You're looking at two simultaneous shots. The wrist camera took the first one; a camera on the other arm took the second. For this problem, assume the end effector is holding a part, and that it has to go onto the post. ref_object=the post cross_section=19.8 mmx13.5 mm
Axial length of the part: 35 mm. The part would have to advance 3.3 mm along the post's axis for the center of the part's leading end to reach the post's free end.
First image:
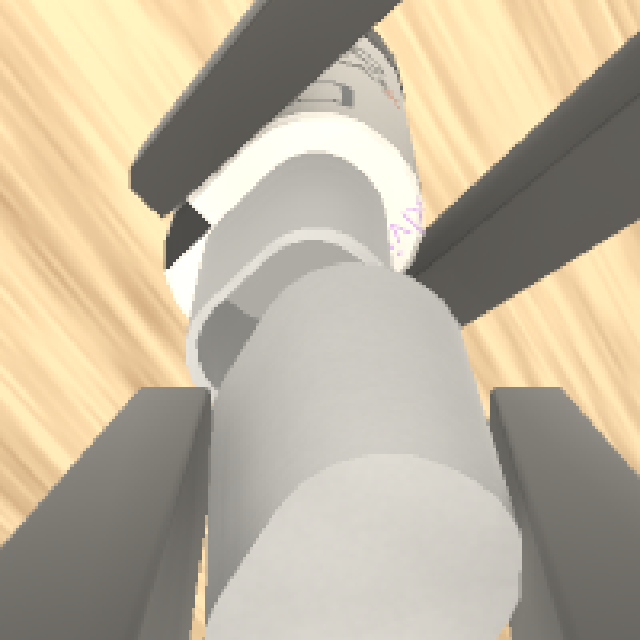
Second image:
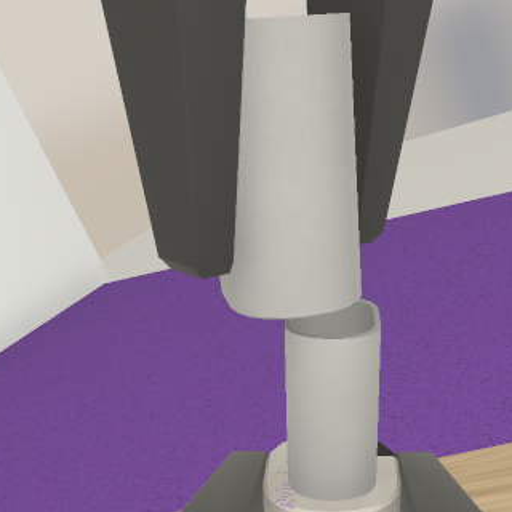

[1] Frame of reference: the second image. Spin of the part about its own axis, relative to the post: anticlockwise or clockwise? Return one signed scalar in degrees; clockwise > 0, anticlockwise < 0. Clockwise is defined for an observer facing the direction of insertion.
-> -15
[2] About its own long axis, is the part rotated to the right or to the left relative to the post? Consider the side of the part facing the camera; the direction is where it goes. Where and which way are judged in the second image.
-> right
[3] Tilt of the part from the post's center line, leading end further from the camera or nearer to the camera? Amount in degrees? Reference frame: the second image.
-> 0°
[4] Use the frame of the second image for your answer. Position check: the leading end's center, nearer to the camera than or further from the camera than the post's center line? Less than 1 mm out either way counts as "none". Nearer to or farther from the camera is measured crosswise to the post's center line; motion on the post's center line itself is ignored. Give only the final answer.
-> none
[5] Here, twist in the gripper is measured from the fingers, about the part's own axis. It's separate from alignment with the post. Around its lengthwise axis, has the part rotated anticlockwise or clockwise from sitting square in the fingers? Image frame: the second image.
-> clockwise
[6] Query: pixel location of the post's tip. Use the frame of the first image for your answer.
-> (290, 328)
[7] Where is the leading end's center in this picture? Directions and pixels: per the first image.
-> (336, 392)
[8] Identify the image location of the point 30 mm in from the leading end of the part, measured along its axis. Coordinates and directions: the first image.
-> (358, 573)
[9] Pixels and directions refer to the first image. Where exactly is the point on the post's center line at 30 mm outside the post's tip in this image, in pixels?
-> (283, 478)
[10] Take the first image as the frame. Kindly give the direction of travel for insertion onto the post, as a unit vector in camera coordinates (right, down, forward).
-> [0.00, -0.38, 0.93]
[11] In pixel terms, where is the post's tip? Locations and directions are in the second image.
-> (332, 316)
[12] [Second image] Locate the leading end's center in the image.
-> (289, 293)
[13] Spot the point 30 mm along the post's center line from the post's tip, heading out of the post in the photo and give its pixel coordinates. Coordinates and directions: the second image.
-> (333, 89)
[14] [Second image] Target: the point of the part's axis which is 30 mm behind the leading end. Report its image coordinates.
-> (271, 61)
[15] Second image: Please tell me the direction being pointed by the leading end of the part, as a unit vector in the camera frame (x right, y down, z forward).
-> [0.05, 0.89, 0.46]
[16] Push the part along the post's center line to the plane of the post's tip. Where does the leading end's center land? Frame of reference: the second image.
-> (290, 315)
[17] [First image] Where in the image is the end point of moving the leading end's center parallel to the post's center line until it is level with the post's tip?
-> (336, 377)
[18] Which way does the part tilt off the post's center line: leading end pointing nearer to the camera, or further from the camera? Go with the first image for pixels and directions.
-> nearer
